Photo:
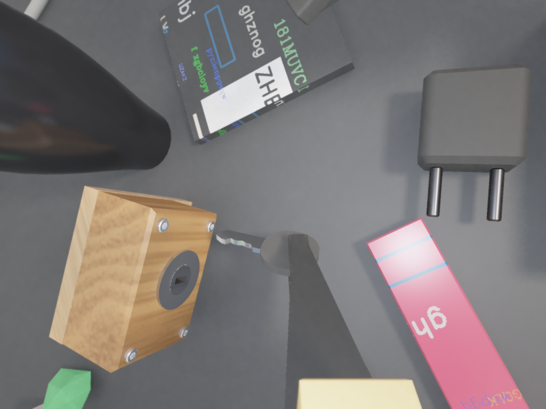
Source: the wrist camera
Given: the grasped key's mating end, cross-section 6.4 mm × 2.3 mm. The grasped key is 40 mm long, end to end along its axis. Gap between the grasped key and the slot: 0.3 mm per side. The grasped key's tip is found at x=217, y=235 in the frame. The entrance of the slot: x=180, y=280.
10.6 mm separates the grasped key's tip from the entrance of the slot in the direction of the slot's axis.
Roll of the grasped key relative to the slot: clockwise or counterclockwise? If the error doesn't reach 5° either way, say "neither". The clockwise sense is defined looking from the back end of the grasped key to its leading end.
counterclockwise

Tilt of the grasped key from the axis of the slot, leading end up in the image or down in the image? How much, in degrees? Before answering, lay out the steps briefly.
Leading end at x=217, y=235
30 mm back along its center line: x=291, y=252
If it were straight, that would be at x=287, y=258
The difference has a component of 7.7 px up in the image
At about 2.78 px/mm, that's 7.7 / 2.78 = 2.8 mm
Its back end leans asin(2.8 / 30) = 5° that way, so its leading end points down in the image
Answer: 5° down

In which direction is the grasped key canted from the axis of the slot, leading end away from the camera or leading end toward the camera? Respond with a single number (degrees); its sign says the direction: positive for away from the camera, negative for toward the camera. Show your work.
If it were straight, the grasped key would be seen about 60° from end-on
It's seen about 67° from end-on
Its back end leans 67 - 60 = 7° away from the camera, so its leading end points toward the camera
Answer: -7

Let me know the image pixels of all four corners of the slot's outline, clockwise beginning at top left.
x=176, y=277, x=186, y=275, x=185, y=282, x=174, y=284

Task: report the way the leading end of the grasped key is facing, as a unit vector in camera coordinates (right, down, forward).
[-0.94, -0.19, 0.28]

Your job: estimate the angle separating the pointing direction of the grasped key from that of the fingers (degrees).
70

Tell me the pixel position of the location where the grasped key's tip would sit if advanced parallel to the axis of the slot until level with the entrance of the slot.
x=195, y=227
